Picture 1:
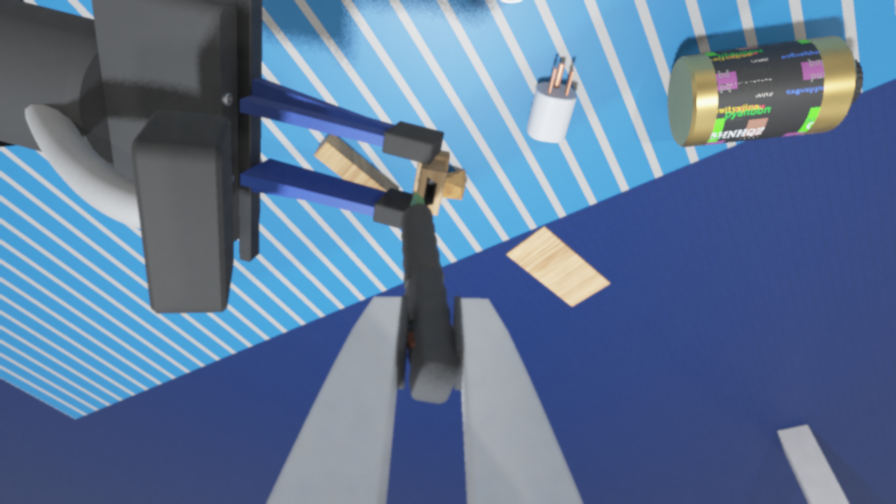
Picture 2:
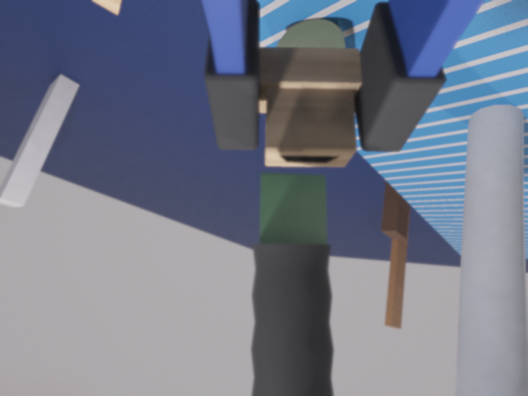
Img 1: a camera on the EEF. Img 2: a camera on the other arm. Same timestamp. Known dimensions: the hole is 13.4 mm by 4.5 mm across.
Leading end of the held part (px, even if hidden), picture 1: [415, 206]
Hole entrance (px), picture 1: [429, 193]
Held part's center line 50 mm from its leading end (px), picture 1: [422, 274]
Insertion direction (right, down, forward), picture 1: [-0.02, -0.50, 0.87]
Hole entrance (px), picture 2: [308, 159]
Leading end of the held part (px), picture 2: [291, 175]
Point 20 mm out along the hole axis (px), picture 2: [310, 251]
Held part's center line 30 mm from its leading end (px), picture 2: [292, 335]
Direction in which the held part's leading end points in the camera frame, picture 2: [0.01, -0.98, 0.17]
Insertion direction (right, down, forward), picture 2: [0.01, -0.97, 0.26]
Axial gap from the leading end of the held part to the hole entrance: 5.5 mm
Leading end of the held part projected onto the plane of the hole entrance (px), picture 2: [290, 150]
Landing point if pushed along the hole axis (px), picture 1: [415, 200]
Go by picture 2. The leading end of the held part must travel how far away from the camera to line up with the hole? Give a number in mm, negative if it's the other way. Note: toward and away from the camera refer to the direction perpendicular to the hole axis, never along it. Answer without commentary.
+5.5
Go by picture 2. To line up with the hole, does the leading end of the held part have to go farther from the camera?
Yes
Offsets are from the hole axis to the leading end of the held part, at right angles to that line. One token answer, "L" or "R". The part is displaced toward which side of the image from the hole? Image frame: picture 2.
L
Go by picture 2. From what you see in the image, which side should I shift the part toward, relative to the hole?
The right
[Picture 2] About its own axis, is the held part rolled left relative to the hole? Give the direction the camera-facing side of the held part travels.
No
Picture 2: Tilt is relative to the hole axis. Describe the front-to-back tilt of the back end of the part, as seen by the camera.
Leaning away from the camera
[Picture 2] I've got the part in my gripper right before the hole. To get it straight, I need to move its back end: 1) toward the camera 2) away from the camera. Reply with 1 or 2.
1
